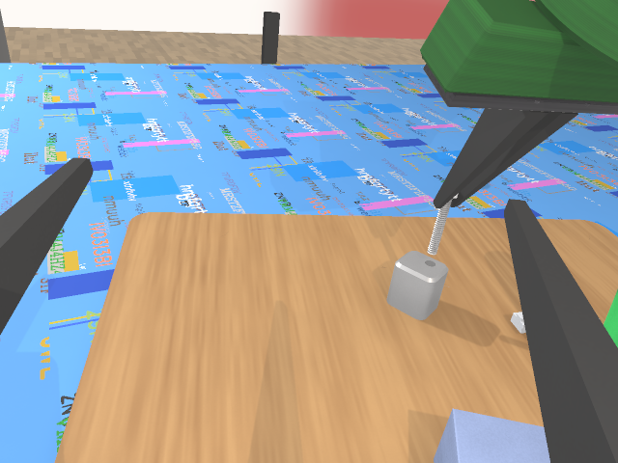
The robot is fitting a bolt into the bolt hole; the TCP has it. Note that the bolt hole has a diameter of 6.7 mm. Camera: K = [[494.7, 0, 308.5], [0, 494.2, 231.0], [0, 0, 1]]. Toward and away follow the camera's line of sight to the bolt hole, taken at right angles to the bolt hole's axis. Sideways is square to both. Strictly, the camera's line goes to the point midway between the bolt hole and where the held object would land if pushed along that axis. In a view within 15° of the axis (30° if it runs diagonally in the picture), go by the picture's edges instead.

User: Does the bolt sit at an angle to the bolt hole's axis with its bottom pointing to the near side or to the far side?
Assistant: near side
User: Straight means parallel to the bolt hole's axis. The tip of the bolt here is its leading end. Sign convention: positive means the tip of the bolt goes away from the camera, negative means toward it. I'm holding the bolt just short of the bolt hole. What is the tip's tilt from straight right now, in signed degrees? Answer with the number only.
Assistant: -6
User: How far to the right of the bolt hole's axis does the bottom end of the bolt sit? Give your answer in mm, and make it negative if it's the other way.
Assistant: -0.9
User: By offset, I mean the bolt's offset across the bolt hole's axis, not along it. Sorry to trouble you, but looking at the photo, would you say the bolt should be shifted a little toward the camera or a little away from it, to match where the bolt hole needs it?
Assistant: away
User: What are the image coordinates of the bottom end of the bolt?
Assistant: (431,252)
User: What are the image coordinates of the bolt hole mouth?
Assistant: (430,263)
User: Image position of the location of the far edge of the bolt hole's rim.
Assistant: (431,260)
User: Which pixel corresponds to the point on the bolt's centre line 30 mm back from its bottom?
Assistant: (444,208)
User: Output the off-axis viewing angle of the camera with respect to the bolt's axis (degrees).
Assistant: 65°
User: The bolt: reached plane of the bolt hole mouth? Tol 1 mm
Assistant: no
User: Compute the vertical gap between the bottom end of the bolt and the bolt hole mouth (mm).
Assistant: 9.3 mm
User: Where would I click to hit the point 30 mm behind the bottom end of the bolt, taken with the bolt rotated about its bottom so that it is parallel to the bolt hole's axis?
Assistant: (443,209)
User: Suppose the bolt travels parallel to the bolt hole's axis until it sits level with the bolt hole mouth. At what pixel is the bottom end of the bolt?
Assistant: (428,265)
